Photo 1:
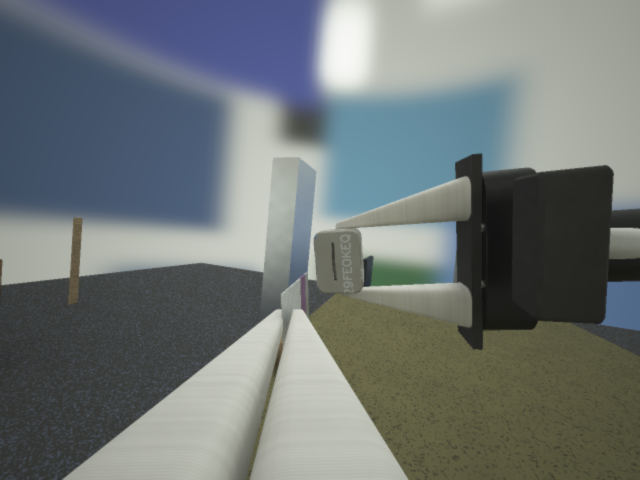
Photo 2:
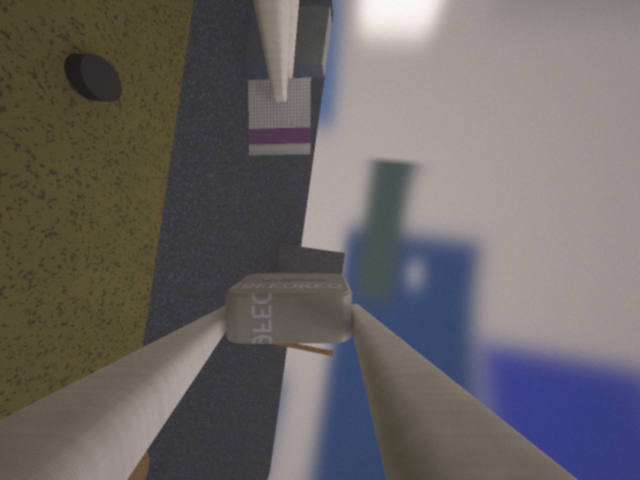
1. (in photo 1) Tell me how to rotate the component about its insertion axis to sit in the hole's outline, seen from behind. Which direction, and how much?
Counterclockwise, 4 degrees
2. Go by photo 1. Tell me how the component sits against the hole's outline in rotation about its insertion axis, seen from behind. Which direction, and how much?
Clockwise, 4 degrees
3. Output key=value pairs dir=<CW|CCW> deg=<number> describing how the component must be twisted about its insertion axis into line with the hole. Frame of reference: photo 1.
dir=CCW deg=4
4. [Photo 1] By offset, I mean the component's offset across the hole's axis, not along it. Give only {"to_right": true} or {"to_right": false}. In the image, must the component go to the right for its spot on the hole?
{"to_right": true}
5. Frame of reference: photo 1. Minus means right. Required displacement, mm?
-4.1 mm
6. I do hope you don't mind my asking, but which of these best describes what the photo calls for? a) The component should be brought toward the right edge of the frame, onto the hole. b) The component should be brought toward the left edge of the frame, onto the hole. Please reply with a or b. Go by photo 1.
a
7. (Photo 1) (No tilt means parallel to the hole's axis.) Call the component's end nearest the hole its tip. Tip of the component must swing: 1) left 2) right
1
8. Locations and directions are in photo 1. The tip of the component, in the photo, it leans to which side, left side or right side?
right
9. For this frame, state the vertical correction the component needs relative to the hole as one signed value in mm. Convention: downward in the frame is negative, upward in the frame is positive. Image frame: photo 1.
+6.2 mm
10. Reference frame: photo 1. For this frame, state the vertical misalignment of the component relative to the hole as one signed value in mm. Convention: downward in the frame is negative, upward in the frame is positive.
-6.2 mm
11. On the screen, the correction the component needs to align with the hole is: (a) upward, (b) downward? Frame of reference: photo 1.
(a) upward
